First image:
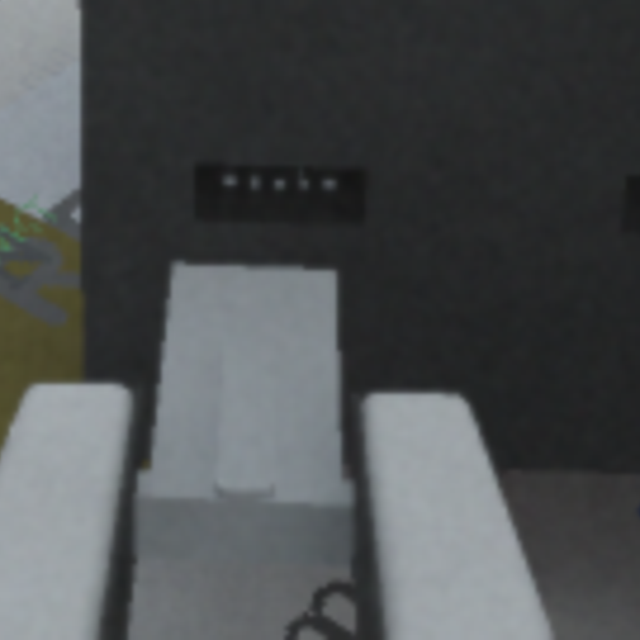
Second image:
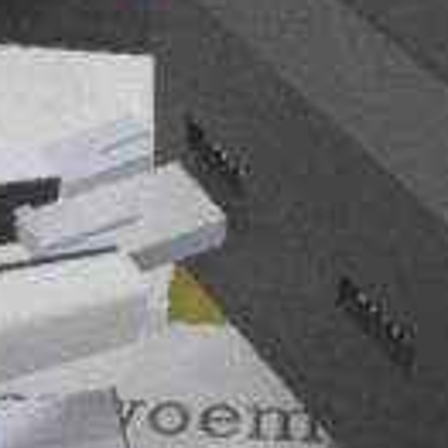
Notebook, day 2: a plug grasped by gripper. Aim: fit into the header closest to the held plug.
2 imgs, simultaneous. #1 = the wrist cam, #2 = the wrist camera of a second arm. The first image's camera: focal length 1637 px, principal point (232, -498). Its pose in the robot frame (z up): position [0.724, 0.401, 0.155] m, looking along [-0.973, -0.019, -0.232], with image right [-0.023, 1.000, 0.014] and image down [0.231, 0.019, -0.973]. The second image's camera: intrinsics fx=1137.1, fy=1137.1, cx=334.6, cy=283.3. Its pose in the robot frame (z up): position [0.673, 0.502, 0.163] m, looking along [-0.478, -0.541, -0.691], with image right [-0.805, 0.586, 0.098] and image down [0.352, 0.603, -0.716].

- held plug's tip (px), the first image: (253, 288)
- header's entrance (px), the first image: (279, 195)
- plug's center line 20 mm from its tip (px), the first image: (245, 491)
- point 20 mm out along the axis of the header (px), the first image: (281, 384)
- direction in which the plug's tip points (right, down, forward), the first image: [0.04, -0.23, 0.97]
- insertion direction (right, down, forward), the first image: [0.02, -0.23, 0.97]
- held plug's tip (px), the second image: (202, 201)
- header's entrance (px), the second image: (214, 159)
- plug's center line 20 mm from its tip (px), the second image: (64, 249)
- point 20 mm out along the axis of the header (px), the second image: (72, 208)
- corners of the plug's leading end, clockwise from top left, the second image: (178, 161), (227, 216), (226, 242), (178, 187)
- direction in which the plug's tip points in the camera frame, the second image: [0.81, -0.34, 0.47]
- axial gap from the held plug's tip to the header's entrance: 0.4 mm
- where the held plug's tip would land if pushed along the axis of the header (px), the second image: (204, 200)
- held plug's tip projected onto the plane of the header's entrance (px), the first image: (253, 284)

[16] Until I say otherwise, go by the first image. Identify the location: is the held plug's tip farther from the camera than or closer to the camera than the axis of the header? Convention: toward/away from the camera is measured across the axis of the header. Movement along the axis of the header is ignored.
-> farther

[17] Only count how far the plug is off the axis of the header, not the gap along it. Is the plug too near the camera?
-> No

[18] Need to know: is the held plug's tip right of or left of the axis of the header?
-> left

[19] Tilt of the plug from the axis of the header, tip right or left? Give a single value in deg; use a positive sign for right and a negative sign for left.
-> 1
